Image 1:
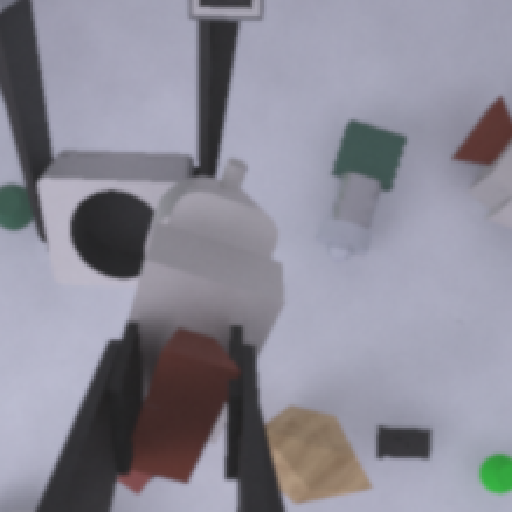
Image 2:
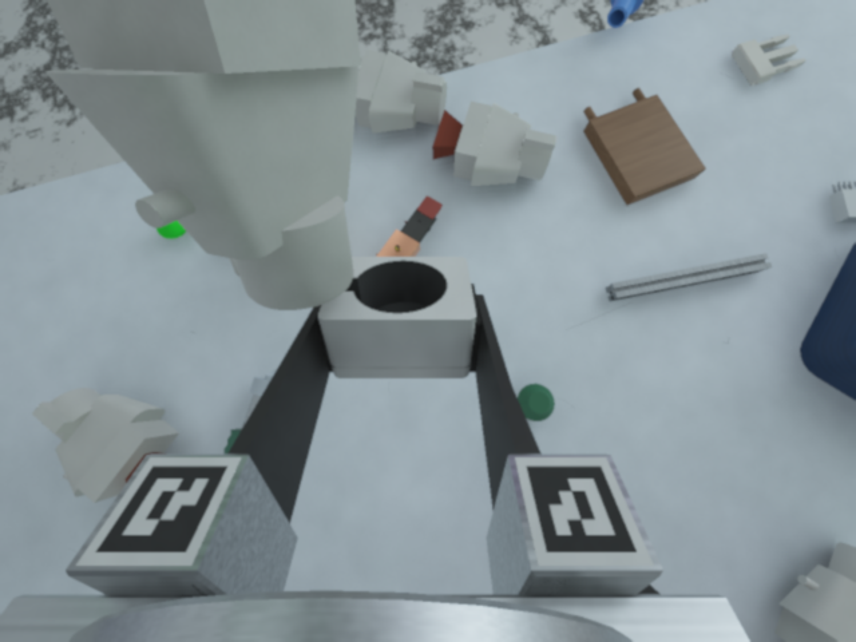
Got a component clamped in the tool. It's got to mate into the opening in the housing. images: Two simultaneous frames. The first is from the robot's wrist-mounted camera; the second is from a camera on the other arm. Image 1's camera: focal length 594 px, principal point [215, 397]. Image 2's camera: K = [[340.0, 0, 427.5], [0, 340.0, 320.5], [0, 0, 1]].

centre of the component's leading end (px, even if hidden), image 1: [204, 224]
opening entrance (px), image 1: [117, 236]
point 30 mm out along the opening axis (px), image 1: [98, 289]
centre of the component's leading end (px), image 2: [302, 281]
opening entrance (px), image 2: [400, 284]
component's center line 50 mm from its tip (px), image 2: [241, 42]
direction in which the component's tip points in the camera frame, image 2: [-0.01, 0.79, 0.62]
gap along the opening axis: 5.9 mm
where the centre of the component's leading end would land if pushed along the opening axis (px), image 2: [307, 299]
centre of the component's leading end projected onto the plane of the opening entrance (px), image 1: [205, 215]
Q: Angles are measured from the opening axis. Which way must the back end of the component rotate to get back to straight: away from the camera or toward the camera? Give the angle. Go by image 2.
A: Toward the camera, 1.6°
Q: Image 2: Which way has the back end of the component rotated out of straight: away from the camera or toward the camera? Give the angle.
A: Away from the camera, 1.6°
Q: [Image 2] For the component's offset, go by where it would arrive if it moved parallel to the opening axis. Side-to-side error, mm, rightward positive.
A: -26.8 mm
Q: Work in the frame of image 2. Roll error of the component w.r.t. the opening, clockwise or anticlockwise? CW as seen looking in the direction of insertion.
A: clockwise
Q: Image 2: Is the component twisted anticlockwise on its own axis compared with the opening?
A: no
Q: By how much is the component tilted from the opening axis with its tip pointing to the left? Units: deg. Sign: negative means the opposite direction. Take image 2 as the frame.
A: +1.1
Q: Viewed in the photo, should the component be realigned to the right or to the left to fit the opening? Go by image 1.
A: Left
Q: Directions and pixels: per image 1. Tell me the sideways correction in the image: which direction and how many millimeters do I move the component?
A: Left, 22.8 mm
